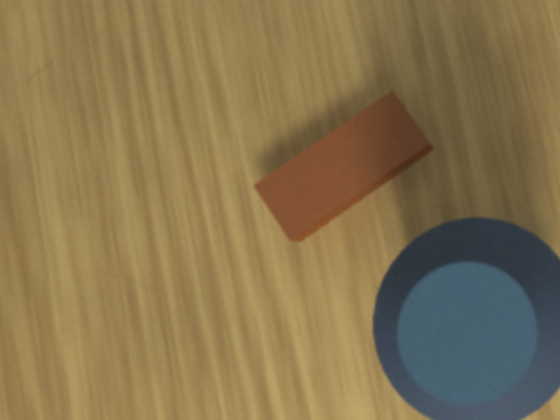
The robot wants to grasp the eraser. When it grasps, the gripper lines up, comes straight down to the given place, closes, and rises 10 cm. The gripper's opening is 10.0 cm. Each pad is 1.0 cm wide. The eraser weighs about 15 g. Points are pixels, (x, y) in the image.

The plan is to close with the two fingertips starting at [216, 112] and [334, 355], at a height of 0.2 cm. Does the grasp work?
No
